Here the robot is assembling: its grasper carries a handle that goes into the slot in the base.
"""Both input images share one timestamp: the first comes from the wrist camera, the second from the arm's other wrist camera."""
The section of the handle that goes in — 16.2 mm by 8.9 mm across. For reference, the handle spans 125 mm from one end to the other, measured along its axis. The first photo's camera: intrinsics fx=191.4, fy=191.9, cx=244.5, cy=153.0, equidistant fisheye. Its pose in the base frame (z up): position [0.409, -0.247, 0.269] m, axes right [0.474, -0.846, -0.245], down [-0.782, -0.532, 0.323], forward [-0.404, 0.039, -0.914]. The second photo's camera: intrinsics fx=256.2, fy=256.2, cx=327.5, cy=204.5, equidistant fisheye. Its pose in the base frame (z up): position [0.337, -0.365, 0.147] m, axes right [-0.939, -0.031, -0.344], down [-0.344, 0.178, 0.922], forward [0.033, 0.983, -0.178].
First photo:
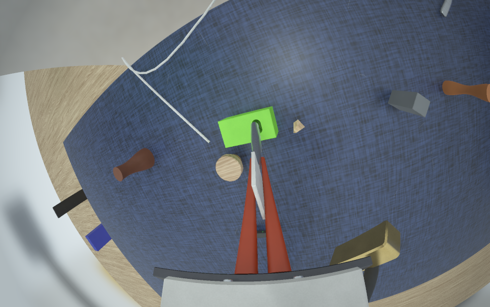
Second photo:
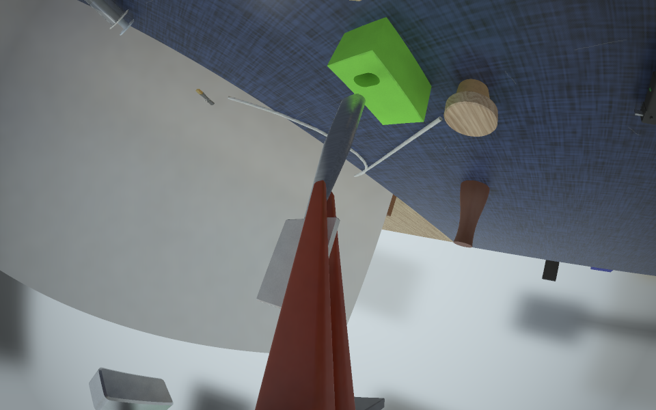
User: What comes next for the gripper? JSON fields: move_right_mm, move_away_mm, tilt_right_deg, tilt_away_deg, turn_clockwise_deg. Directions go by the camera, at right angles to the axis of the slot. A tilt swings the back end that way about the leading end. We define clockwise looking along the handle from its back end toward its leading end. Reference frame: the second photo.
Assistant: {"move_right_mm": 2.8, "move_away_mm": -0.8, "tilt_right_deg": -1, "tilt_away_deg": 16, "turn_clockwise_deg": -2}
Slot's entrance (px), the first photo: [256, 126]
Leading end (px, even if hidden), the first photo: [255, 127]
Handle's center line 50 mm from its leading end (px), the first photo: [256, 147]
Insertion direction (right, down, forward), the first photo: [0.25, -0.32, 0.91]
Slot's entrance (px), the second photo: [366, 80]
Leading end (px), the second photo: [354, 98]
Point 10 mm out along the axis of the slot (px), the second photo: [362, 91]
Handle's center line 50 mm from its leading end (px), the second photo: [332, 157]
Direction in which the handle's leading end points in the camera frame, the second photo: [0.28, -0.85, 0.44]
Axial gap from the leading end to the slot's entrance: 16.5 mm
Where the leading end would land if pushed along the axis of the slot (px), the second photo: [362, 79]
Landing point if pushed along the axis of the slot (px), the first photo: [257, 124]

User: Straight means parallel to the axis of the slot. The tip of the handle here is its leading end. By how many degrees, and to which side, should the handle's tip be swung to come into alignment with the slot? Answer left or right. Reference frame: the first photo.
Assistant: 12.6 degrees, right

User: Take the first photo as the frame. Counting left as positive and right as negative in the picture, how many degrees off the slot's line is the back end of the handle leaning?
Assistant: -12.6°
